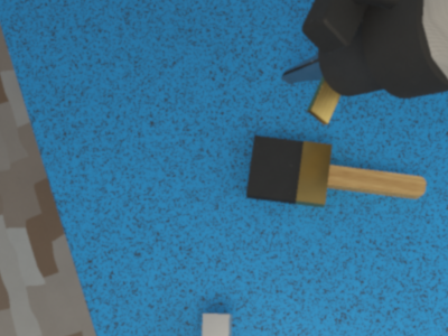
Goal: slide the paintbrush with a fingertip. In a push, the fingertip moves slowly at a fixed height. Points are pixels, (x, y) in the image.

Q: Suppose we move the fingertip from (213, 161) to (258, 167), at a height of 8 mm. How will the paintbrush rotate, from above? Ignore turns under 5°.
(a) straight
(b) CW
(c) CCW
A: a
